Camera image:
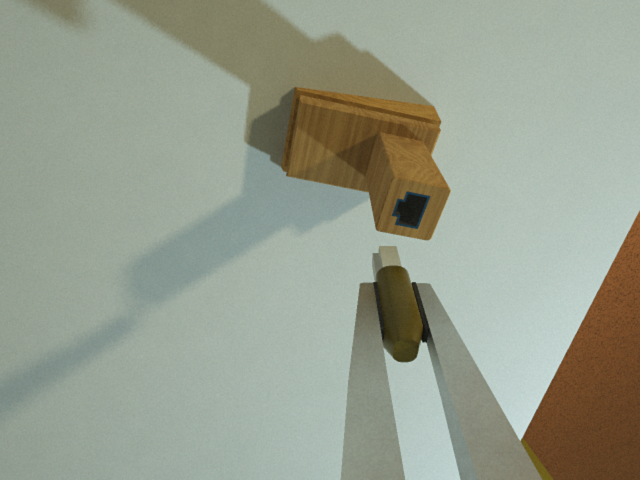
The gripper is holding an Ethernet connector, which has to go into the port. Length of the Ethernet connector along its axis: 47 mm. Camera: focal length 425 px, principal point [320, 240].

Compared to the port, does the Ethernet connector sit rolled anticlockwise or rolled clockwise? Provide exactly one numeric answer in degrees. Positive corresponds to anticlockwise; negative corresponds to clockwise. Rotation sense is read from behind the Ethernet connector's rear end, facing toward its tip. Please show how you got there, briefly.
Across its tip, its midline runs from [374, 258] to [397, 258]
Matched to the port, that would run from [375, 256] to [397, 260]
So it's rolled about 12° anticlockwise
So: +12
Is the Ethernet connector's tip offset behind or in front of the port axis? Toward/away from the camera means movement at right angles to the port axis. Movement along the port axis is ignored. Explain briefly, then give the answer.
Tip at [386, 258], port at [412, 210]
Gap along the axis ≈ 0.2 mm
Pushed straight in, it lands at [386, 257]
Its miss has a component of 38.9 px away from the viewer
Scale that way ≈ 2.26 px/mm
Offset = 38.9 / 2.26 = 17.2 mm
So: Behind
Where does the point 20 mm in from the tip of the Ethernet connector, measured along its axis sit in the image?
[393, 291]
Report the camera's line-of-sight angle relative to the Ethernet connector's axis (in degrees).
35
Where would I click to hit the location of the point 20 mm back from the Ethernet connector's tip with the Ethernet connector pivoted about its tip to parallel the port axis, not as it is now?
[393, 291]
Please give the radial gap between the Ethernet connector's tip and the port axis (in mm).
22.0
